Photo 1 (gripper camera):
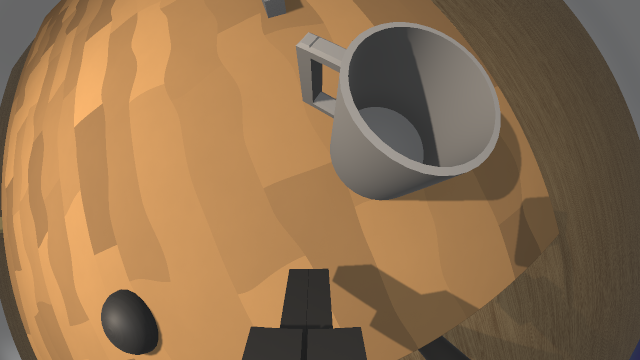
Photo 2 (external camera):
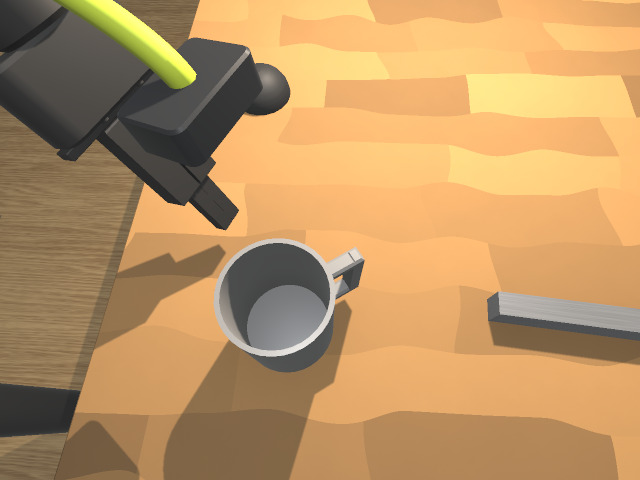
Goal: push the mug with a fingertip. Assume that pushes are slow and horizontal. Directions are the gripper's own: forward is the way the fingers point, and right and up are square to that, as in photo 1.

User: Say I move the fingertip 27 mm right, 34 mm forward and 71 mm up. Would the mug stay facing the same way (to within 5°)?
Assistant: No

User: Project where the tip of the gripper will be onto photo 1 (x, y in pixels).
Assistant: (349, 146)

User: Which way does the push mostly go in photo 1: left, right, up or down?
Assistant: up

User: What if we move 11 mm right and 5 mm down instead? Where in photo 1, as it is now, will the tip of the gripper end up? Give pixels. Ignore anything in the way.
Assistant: (327, 281)

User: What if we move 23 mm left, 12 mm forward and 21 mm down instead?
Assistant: (277, 288)

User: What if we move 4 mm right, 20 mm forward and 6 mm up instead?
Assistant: (315, 249)

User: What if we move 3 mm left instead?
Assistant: (304, 275)
